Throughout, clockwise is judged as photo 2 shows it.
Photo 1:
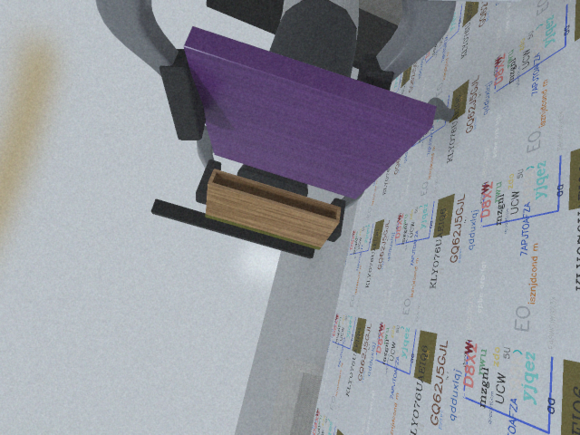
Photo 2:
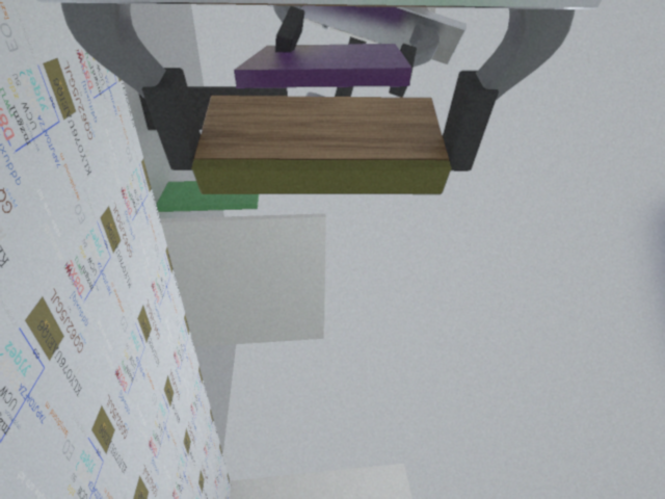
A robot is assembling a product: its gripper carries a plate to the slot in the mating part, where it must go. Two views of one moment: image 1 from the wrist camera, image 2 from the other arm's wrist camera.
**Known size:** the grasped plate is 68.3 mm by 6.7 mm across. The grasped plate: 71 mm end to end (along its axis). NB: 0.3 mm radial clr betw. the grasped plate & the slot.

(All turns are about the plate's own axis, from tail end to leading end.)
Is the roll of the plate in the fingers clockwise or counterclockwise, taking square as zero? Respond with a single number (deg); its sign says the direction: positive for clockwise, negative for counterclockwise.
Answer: -16.6
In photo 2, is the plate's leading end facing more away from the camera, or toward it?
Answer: toward
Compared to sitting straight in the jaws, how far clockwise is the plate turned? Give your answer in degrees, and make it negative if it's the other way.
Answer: -16.6
